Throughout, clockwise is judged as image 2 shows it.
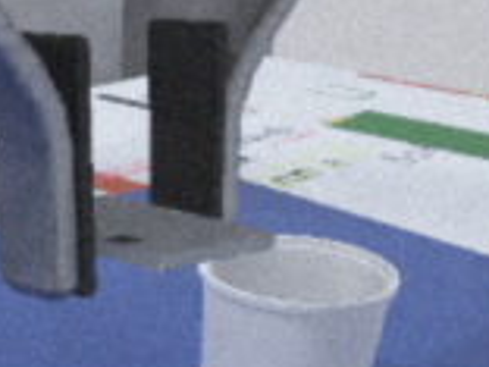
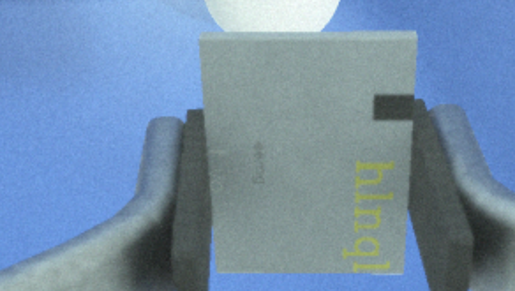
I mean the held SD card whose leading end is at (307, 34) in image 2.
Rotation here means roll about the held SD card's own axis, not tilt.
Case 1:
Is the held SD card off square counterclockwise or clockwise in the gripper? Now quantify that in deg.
Clockwise, 4.3 deg
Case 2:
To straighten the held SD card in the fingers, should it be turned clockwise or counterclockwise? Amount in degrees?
Counterclockwise, 4.3 deg
